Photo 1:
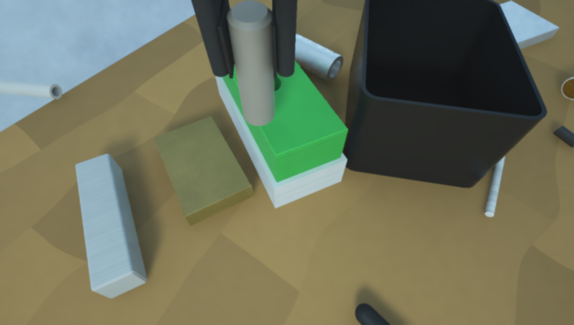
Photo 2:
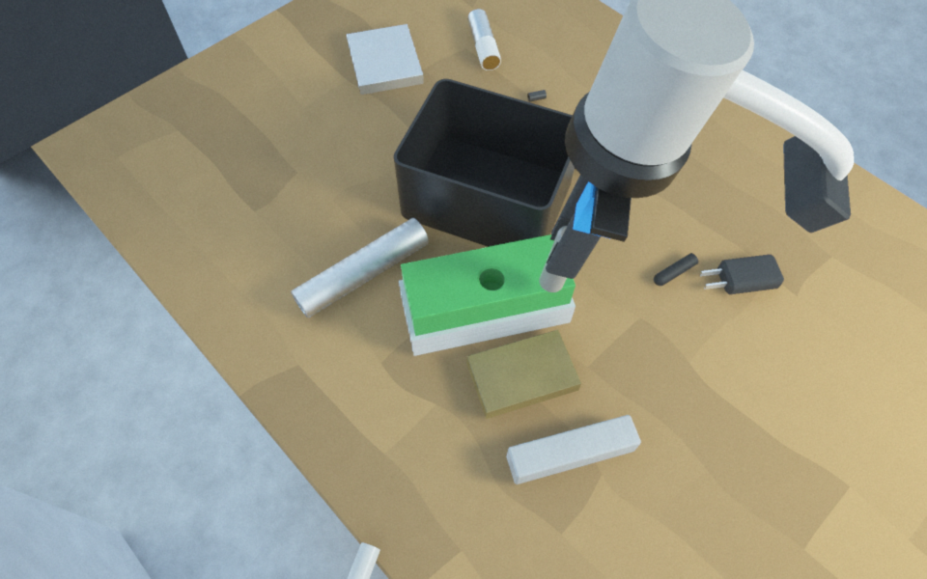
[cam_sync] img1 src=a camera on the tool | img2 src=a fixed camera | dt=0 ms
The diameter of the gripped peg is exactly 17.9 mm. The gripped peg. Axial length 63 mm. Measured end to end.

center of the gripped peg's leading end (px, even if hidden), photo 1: (259, 115)
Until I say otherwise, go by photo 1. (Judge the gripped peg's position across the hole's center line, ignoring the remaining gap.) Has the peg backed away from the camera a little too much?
No
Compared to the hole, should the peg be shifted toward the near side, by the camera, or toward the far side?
Toward the far side, 43 mm.
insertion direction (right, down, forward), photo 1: [-0.01, 0.57, 0.82]
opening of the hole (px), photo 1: (267, 81)
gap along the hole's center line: 12 mm
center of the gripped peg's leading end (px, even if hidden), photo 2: (550, 282)
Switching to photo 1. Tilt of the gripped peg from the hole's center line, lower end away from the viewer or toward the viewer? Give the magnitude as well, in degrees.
5.5 degrees away
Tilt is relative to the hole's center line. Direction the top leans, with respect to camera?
Toward the camera.
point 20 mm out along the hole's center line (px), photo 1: (265, 56)
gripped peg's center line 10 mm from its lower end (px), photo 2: (553, 276)
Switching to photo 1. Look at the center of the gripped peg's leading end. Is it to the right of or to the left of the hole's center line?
left
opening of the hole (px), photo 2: (492, 278)
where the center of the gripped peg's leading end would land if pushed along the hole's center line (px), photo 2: (548, 291)
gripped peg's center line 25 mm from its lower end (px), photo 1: (256, 83)
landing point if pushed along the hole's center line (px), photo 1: (260, 129)
